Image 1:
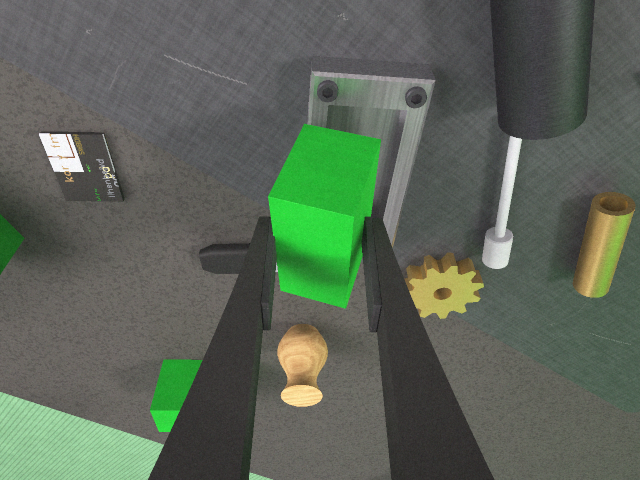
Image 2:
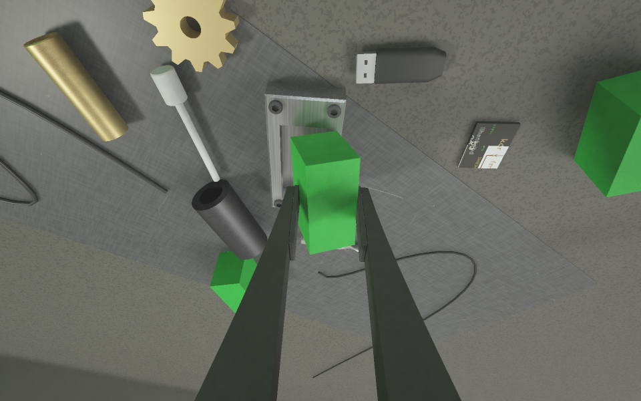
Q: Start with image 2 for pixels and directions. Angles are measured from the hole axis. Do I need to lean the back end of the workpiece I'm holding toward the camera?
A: No.
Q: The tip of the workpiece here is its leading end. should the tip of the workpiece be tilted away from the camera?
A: no
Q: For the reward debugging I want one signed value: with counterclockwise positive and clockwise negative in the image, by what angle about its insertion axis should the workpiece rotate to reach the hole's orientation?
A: -3°
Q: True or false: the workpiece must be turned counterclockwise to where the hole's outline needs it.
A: False
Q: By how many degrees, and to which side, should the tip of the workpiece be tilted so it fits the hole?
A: 17° to the right
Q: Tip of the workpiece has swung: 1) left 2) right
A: 1
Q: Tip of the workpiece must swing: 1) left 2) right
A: 2
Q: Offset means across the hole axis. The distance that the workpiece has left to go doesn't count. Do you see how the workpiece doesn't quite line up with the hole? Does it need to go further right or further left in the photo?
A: It needs to go further left.
